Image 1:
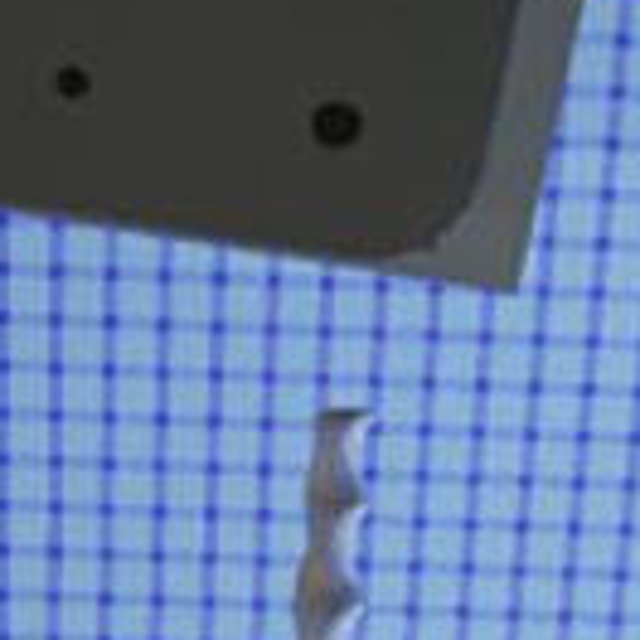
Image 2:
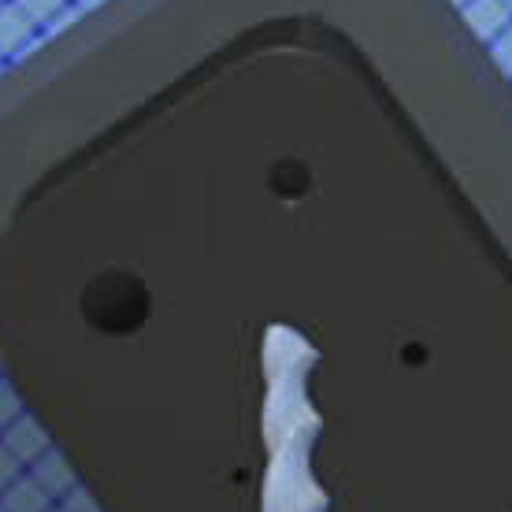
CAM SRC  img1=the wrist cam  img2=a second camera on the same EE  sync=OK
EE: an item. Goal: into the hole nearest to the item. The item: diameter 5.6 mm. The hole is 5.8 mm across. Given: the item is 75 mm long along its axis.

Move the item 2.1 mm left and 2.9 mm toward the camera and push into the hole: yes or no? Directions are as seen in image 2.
No. That move goes the wrong way. Swing the item's back end 3 deg left, pivoting on its leading end. Move the item 2.1 mm left and 2.9 mm away from the camera. Then guide it straight in.
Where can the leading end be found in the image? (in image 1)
(342, 418)
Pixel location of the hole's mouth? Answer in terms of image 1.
(335, 126)
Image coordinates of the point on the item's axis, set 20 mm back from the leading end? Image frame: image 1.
(332, 548)
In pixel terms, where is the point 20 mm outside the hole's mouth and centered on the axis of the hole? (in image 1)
(337, 197)
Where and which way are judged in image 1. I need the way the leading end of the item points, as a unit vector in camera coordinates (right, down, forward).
[0.05, -0.36, 0.93]
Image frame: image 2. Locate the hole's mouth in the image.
(289, 181)
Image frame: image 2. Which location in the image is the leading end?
(290, 344)
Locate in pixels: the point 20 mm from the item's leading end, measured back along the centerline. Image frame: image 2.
(293, 439)
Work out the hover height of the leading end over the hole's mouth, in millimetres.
60.0
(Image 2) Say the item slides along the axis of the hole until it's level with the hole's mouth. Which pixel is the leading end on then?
(306, 163)
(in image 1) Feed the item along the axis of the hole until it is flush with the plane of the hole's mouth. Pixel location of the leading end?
(336, 155)
